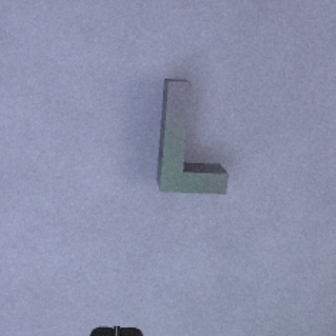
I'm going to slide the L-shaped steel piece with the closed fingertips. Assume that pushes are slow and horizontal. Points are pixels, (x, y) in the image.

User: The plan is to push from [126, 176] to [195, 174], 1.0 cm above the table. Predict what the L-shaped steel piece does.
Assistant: It slides, and turns counterclockwise by about 40° (seen from above).
